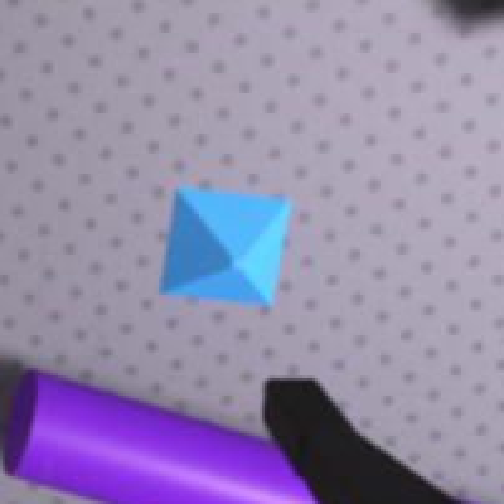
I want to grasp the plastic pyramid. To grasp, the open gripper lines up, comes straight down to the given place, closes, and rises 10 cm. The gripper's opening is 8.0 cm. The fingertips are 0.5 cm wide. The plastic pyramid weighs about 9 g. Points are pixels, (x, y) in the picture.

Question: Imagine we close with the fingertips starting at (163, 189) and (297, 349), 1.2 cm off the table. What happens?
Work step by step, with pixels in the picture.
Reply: Way in: clear.
The fingers overlap it by 0.4 cm from their tips.
They meet a corner or a slope.
That's too steep for friction to hold.
Answer: It slips out of the fingers as they lift.
